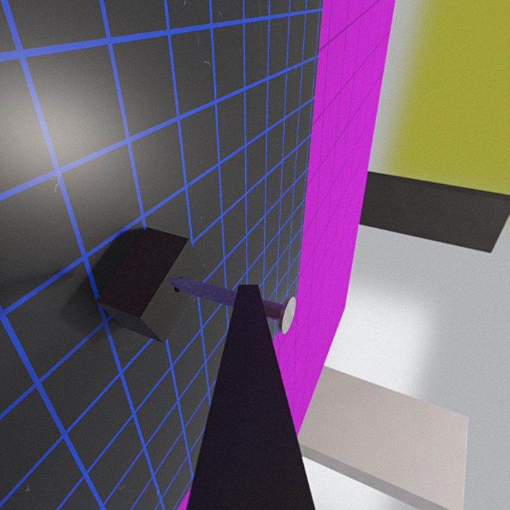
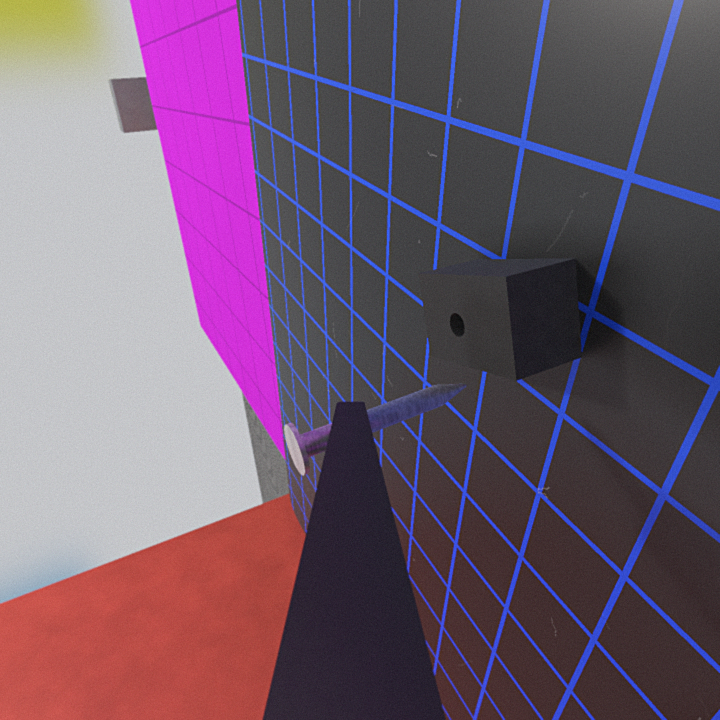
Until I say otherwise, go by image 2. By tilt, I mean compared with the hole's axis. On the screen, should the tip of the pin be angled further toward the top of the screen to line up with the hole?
No
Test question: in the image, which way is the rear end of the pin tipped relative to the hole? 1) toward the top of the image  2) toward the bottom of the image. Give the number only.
2
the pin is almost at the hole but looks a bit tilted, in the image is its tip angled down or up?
its tip is angled up.
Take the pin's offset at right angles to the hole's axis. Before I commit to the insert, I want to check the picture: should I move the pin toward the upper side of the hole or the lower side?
Move it toward the upper side in the picture.
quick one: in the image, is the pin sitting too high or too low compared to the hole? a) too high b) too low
b
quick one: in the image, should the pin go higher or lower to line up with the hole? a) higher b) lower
a
